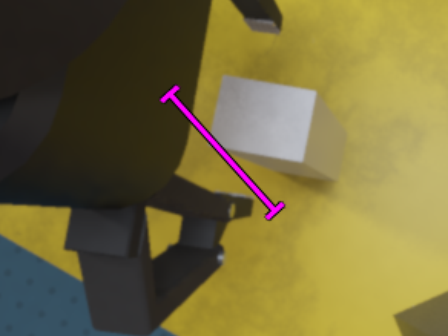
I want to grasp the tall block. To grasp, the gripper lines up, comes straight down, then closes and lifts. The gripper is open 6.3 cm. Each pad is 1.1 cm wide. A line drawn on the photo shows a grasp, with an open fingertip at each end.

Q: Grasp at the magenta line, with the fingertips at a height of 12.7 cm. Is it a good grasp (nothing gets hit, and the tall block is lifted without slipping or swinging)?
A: No
